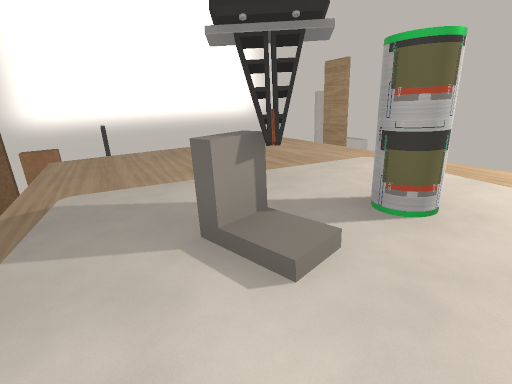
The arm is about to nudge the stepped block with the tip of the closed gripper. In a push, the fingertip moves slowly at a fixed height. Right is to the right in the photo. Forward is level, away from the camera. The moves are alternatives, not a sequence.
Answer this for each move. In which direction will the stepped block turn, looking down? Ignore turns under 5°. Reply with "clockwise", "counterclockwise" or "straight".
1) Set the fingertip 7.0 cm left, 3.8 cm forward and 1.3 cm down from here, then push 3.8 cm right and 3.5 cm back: straight
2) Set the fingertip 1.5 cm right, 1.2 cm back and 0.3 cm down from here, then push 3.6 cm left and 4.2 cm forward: counterclockwise
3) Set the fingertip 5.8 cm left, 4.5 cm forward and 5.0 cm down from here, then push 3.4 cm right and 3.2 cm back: clockwise
